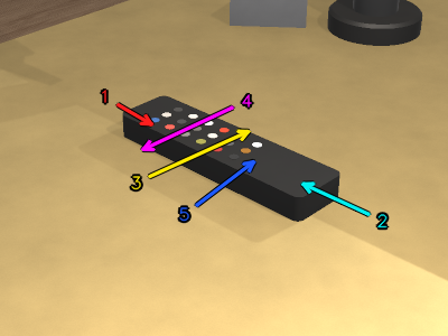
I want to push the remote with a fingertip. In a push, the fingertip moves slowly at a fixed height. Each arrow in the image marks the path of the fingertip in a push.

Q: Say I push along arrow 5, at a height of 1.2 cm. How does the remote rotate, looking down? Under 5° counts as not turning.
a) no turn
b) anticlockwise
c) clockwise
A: b
